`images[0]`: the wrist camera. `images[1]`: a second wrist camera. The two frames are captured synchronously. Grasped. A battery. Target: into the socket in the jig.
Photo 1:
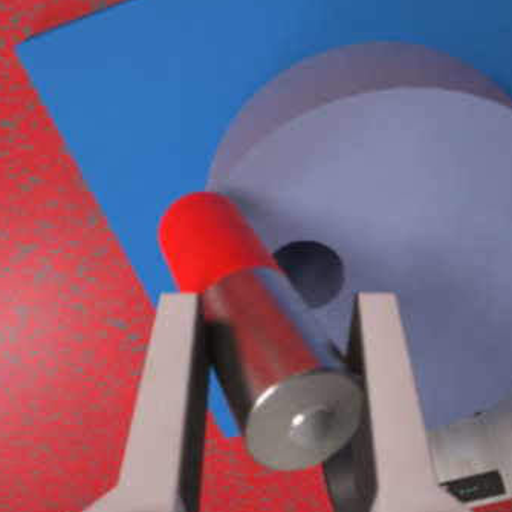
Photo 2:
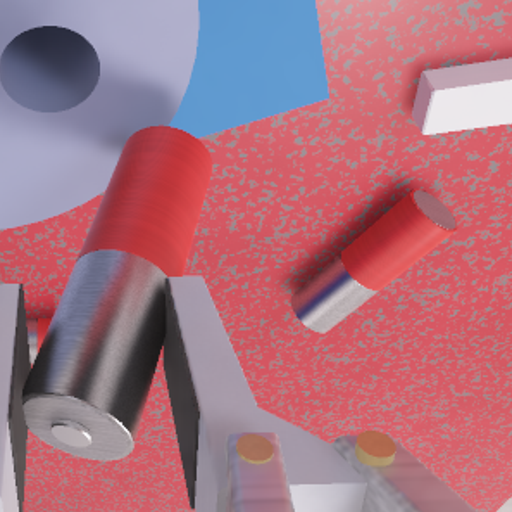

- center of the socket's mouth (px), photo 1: (304, 276)
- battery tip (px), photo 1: (201, 231)
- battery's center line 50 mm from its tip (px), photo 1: (267, 349)
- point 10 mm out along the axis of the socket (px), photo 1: (305, 297)
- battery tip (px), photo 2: (167, 161)
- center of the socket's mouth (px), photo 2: (49, 71)
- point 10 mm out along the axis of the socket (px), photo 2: (49, 98)
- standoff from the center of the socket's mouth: 10 mm
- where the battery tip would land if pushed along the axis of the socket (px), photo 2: (162, 133)
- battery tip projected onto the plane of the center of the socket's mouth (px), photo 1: (205, 212)

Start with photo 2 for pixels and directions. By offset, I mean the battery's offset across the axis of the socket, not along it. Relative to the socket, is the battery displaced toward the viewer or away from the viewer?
Away from the viewer

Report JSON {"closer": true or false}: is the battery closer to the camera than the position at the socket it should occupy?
{"closer": false}

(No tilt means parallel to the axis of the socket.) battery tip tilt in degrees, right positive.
20

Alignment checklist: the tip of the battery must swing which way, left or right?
left
